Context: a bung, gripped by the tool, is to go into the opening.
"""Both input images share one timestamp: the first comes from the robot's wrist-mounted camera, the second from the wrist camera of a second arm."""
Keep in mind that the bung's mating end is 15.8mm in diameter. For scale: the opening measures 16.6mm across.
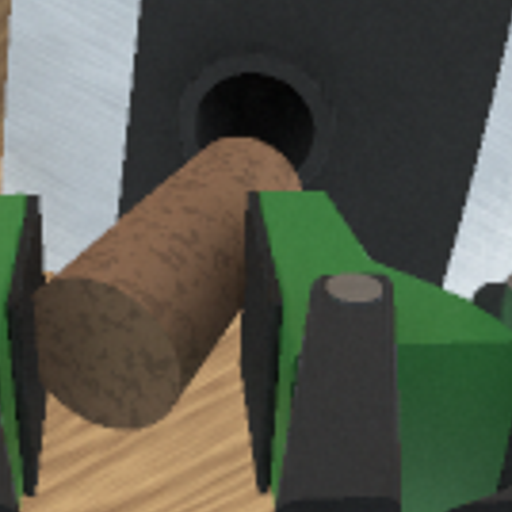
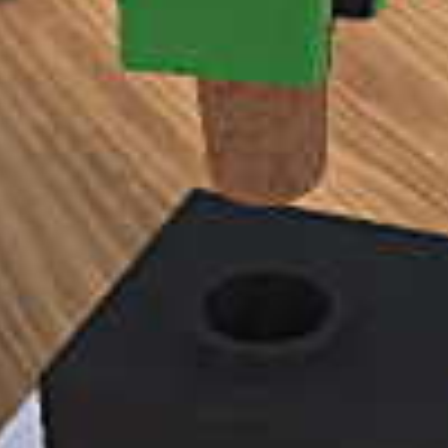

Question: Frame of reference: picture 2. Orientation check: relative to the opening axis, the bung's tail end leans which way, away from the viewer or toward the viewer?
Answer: Toward
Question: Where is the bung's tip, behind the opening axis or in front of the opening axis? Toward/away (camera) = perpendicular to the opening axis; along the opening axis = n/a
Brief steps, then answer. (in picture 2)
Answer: Picture 2: tip at [267, 164], opening at [265, 306]
Picture 1: tip at [246, 192], opening at [254, 129]
Let g be the gap along the axis, d the offset away from picture 2's camera, and s the offset to the right in picture 2
s ≈ 0.3 mm
In picture 2 it looks 17.2 mm out along the axis: 0.84 g + 0.55 d = 17.2
In picture 1 it looks 1.1 mm across the axis (right is positive): 0.89 d + 0.46 s = 1.1
Solving: g = 19.8 mm, d = 1.1 mm
Answer: Behind
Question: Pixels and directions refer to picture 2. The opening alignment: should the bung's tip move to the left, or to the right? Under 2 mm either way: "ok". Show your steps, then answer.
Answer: Tip at [267, 164], opening at [265, 306]
Gap along the axis ≈ 19.8 mm
Pushed straight in, it lands at [268, 302]
Its miss has a component of 2.5 px to the right
Scale that way ≈ 7.85 px/mm
Offset = 2.5 / 7.85 = 0.3 mm
Answer: ok
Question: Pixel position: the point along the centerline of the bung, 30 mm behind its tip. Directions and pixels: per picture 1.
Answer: [133, 317]
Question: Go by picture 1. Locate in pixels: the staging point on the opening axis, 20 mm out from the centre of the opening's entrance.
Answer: [236, 192]
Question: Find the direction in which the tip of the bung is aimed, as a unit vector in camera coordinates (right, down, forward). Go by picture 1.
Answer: [0.44, -0.45, 0.77]
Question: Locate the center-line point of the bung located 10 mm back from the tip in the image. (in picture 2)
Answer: [263, 101]
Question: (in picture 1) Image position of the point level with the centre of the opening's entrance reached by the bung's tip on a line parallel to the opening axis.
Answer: [262, 130]
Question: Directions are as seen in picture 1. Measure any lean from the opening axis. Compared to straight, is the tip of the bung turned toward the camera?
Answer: Yes
